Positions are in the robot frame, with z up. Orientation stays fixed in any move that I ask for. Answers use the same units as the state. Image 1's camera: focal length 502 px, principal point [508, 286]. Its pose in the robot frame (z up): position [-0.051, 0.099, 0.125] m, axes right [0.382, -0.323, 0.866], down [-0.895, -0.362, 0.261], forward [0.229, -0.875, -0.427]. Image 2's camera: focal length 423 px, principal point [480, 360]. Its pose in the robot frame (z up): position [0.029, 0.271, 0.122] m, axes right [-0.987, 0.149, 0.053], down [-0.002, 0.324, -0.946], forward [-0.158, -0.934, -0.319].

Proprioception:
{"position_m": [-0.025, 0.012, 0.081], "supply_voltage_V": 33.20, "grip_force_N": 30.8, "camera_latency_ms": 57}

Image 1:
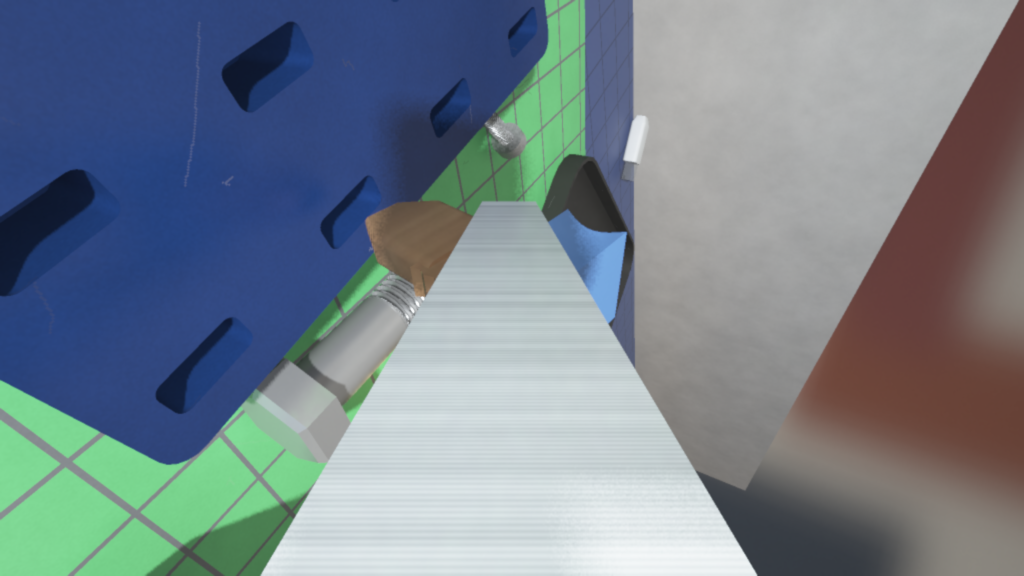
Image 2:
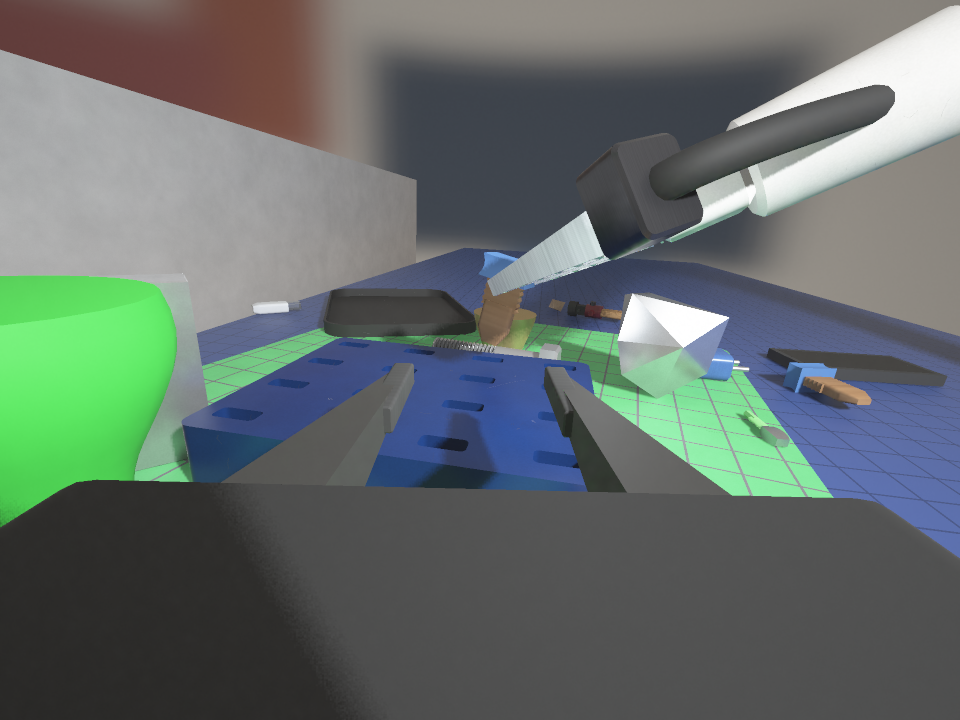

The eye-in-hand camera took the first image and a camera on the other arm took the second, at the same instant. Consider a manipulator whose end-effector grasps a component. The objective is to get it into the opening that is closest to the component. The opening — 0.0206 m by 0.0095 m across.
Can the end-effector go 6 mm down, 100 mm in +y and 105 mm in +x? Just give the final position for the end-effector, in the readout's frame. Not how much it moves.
[0.080, 0.112, 0.075]
